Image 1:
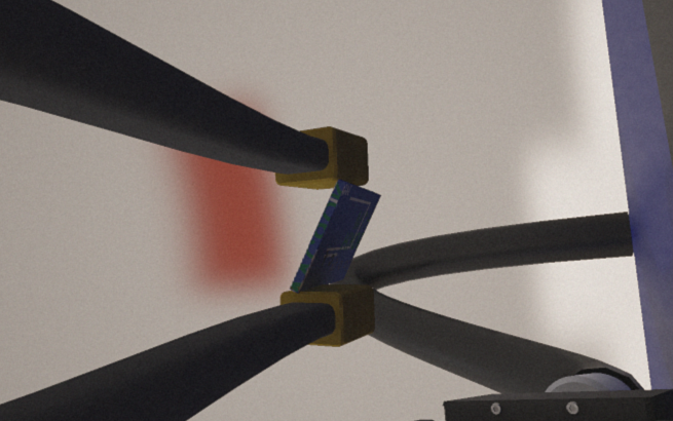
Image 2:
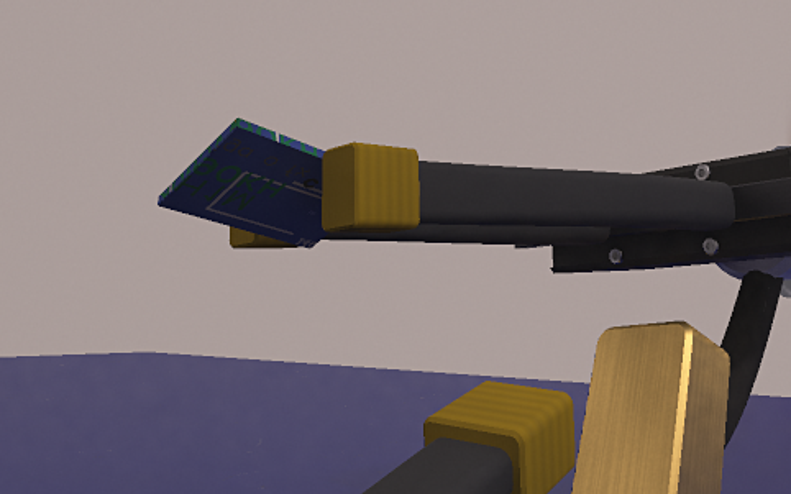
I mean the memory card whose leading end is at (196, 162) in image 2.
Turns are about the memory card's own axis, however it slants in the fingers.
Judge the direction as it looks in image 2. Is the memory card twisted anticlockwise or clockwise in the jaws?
anticlockwise

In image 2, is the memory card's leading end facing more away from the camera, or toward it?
toward

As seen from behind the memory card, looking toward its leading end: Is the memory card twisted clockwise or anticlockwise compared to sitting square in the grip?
clockwise
